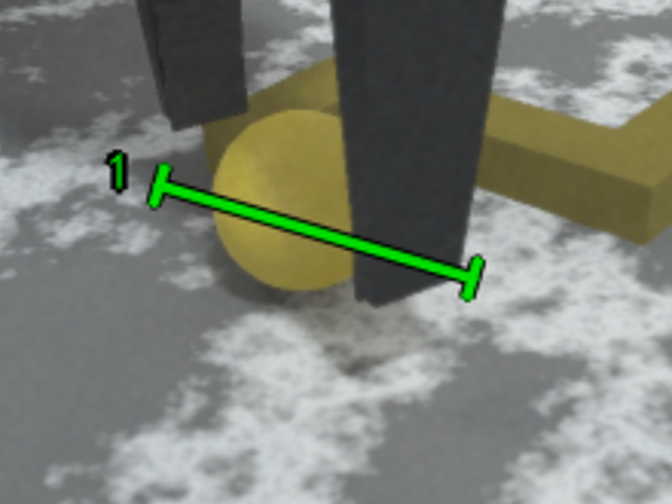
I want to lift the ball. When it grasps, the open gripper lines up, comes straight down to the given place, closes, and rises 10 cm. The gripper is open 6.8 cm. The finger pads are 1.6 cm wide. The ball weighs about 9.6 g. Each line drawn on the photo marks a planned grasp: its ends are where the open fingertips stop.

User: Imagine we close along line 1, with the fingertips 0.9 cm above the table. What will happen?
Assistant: It's held firmly, and lifts cleanly.
